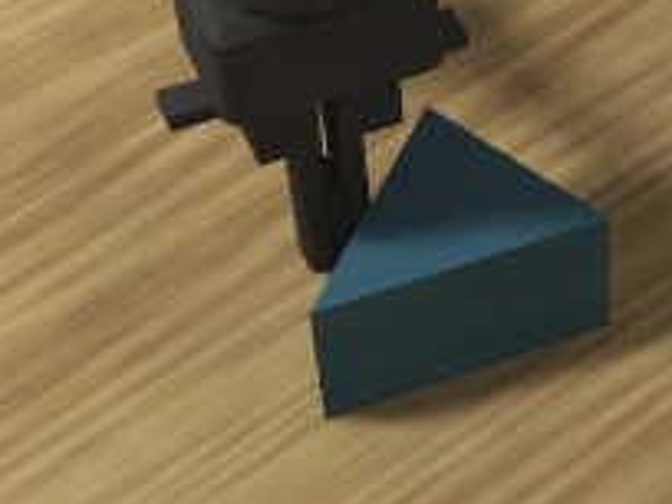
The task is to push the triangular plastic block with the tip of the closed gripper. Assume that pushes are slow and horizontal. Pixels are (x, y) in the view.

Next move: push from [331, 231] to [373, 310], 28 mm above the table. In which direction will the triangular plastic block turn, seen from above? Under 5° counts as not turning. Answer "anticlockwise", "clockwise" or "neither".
anticlockwise
